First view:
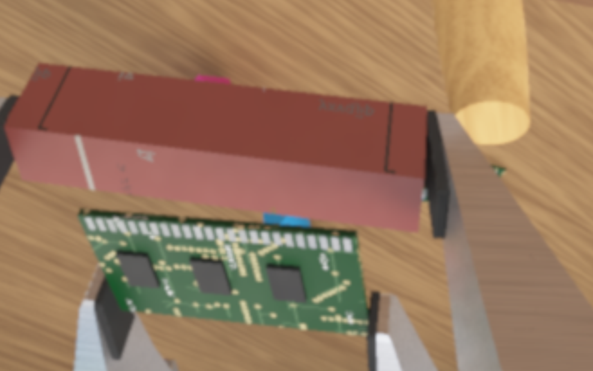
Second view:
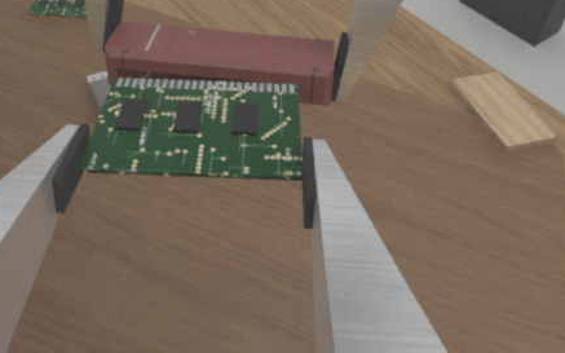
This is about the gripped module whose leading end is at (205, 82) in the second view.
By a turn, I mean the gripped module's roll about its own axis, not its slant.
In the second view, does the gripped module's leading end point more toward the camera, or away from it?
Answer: away
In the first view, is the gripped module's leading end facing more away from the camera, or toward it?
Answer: toward
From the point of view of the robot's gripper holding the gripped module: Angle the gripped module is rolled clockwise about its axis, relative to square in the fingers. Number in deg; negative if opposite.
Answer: 0
